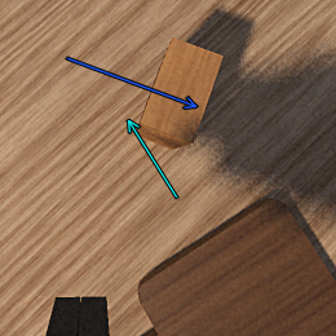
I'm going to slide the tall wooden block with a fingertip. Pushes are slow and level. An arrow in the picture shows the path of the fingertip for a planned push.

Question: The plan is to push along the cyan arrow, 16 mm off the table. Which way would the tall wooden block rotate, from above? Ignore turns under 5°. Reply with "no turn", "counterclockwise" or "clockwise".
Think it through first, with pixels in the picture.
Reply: The push goes from (176, 197) to (128, 120).
In the picture, it goes mostly up.
The center of mass is at (172, 101). Projected to the push's height, it's at (167, 107).
The push's line passes left of the center of mass.
Pushing up, left of the center of mass, turns it clockwise.
Answer: clockwise
